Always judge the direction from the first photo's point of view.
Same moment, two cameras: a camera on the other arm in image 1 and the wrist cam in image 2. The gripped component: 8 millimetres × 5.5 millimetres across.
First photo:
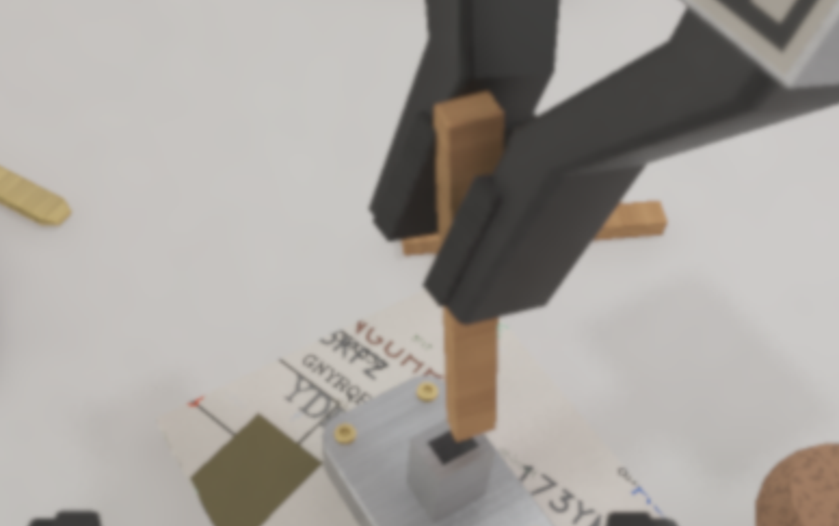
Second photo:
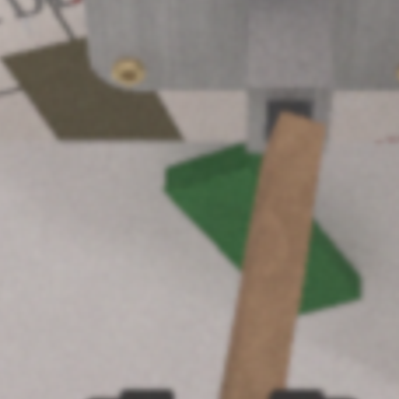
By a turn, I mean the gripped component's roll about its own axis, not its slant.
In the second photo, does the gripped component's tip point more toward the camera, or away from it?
Away
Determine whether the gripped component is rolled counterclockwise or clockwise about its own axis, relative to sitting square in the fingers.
Clockwise
